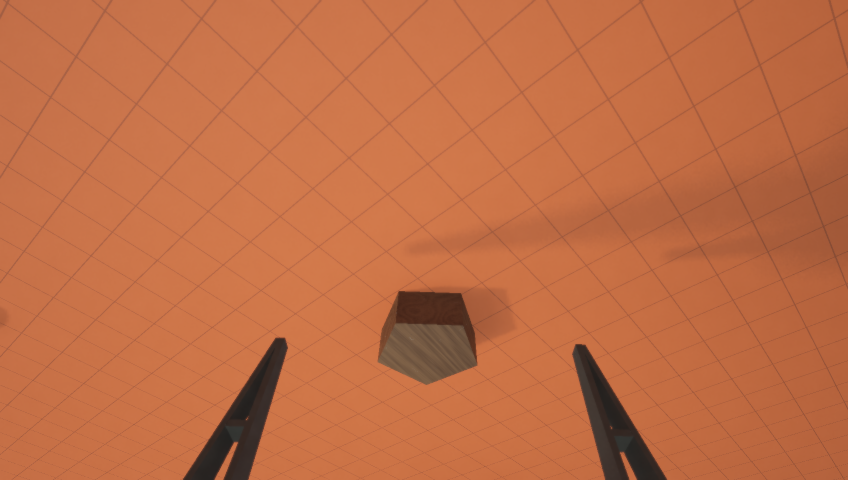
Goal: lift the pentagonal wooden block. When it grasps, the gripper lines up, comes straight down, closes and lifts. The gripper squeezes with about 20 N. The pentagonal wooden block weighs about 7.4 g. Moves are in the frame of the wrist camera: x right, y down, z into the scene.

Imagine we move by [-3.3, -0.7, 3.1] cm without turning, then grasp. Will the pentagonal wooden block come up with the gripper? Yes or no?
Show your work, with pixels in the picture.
Open fingertips: [219, 302] and [447, 307]
Their height above the table: 0.6 cm
Way in: a finger hits the pentagonal wooden block at [448, 331].
Answer: No

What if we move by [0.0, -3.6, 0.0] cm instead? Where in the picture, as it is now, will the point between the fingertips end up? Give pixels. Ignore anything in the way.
[429, 213]

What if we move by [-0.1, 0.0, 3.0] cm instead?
[426, 324]
